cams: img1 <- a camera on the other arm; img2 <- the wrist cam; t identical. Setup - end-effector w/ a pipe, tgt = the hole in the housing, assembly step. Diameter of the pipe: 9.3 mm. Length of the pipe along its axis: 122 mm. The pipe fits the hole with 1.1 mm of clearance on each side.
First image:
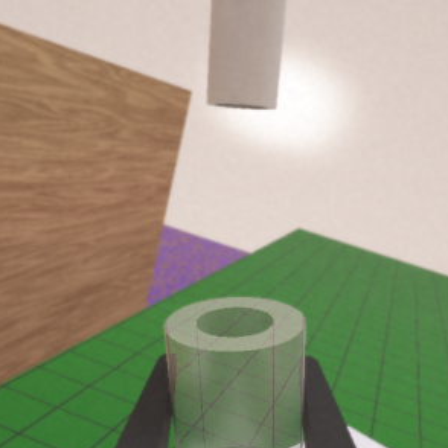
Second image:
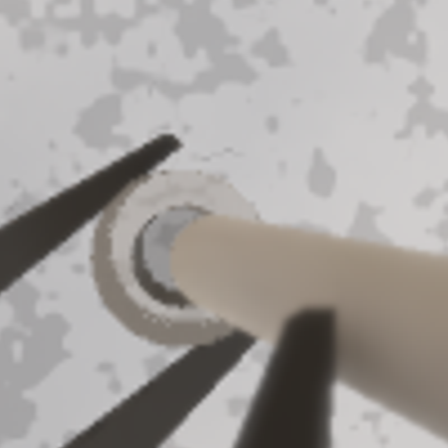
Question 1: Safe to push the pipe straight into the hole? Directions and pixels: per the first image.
Not yet. Swing the pipe's back end 6 deg to the left and 7 deg toward the viewer, pivoting on its tip. Shift the pipe 1.9 mm to the left and 3.9 mm toward the viewer. Then slide it straight in.
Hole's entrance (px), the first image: (234, 321)
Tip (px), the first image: (241, 106)
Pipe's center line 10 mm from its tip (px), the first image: (247, 19)
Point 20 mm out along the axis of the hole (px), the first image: (229, 179)
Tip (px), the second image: (216, 261)
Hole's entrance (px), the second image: (181, 258)
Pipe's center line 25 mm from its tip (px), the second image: (261, 277)
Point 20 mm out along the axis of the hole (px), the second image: (176, 268)
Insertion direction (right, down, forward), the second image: [-0.13, -0.08, 0.99]
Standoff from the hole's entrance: 28.4 mm
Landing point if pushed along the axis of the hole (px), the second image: (217, 249)
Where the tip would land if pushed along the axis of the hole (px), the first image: (247, 311)
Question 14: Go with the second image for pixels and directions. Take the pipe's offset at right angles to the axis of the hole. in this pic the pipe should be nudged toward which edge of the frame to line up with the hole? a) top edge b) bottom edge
b
